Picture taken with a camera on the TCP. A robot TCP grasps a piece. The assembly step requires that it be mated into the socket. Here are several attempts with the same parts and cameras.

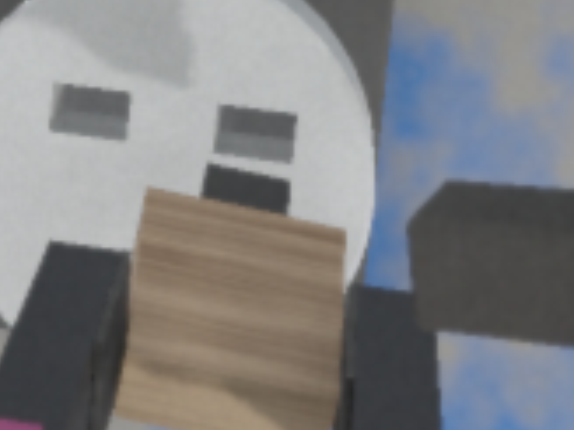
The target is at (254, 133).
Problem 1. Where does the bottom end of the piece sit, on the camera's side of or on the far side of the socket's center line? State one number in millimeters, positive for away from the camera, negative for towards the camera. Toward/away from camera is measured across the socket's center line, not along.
2.8

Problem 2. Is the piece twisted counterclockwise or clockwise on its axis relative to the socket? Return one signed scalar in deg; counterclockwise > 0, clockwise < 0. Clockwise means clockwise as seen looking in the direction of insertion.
-6

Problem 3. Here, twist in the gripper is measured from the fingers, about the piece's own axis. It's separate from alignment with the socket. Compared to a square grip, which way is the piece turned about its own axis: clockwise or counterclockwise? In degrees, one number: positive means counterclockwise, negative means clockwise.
-6

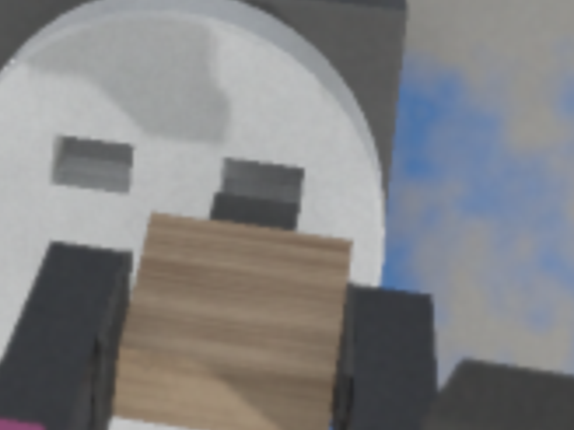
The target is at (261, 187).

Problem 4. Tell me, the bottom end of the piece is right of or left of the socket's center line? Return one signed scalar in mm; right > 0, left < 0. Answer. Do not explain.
0.0

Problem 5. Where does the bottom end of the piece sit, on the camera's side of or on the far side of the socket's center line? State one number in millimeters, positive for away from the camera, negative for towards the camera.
0.0

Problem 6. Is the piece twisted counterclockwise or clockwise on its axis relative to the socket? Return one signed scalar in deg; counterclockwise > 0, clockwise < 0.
0

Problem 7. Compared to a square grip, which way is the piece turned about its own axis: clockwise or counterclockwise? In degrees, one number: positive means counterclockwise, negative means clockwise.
0

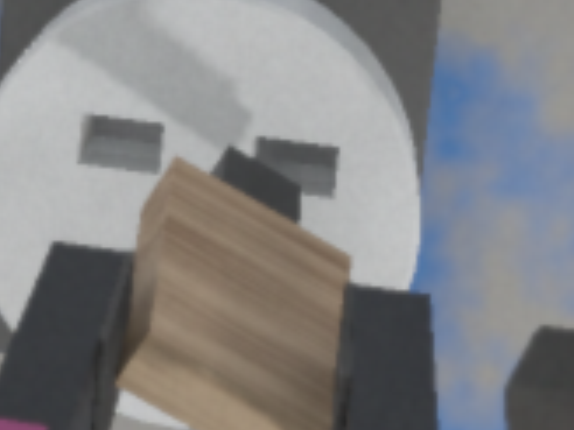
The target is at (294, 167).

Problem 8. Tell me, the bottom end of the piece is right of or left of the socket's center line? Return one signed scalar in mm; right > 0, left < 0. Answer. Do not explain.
-5.3

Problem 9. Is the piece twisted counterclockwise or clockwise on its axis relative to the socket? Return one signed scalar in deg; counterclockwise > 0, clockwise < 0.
-26

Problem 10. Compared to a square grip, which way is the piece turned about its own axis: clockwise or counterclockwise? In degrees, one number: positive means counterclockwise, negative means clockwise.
-26

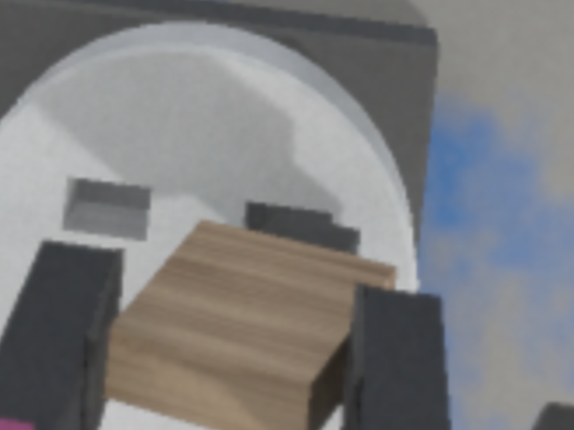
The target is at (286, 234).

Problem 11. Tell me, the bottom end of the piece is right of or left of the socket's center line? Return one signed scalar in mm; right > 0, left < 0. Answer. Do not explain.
4.3

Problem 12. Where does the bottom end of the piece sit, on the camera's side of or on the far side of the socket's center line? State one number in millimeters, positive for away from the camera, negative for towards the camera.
0.3

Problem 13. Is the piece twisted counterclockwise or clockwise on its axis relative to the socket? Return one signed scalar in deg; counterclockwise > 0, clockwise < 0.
0

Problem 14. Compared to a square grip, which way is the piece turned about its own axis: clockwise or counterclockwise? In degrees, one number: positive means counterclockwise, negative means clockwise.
0

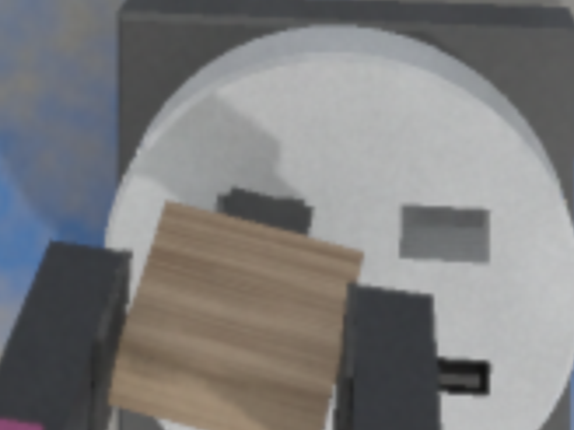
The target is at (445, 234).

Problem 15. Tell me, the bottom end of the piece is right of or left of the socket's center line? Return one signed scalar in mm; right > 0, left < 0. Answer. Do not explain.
-23.2

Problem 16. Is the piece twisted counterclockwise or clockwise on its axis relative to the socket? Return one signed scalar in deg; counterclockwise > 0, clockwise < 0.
-11

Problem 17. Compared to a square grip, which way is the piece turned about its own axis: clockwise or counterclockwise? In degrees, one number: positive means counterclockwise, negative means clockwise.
-6

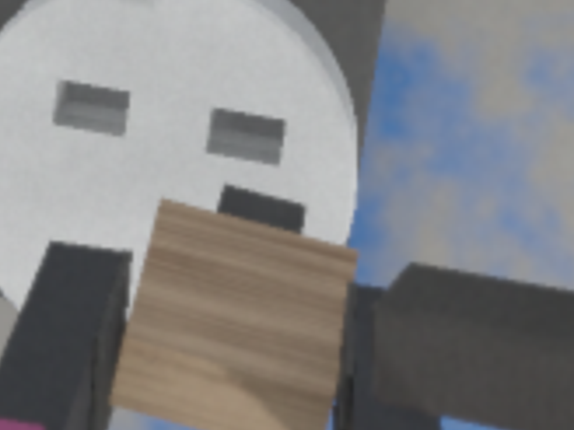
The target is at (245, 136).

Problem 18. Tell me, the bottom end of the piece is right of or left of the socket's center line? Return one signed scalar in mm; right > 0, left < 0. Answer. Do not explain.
4.5

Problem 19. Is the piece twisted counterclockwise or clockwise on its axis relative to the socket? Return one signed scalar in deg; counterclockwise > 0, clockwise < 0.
-4

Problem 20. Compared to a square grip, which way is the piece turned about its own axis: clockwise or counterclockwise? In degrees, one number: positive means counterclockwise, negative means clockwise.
-7

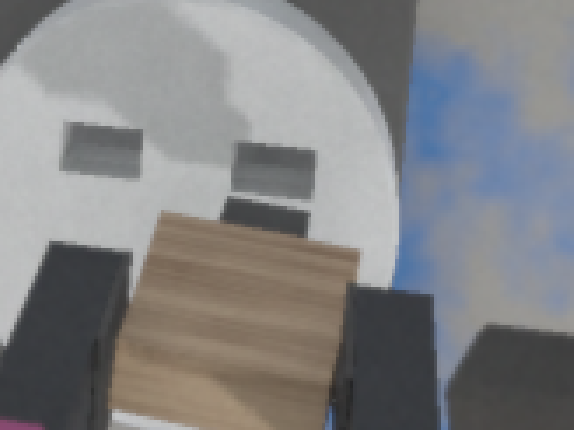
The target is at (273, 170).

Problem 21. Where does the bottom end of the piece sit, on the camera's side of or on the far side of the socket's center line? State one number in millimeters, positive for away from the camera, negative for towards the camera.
4.0

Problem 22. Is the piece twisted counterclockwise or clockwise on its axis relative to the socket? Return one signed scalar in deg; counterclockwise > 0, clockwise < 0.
-3

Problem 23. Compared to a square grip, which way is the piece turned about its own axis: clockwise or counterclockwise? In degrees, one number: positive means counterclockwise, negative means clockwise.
-2

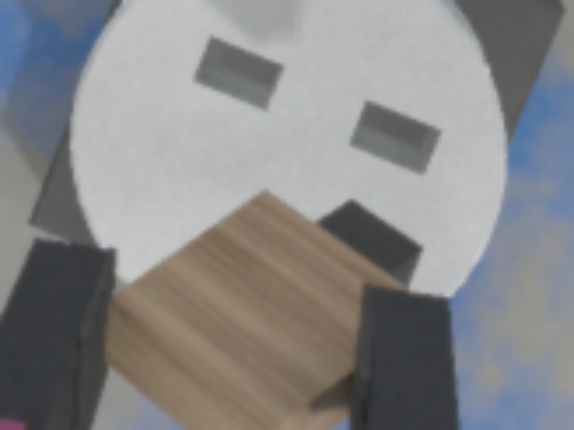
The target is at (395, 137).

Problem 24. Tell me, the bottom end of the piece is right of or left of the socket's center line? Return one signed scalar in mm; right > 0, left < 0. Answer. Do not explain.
-2.7

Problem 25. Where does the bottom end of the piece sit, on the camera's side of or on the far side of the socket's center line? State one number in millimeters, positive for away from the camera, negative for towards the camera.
5.6

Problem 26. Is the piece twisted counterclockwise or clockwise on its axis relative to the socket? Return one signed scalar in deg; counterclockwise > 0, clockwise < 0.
1

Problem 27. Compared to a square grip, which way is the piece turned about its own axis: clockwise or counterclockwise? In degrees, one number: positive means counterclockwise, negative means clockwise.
-14
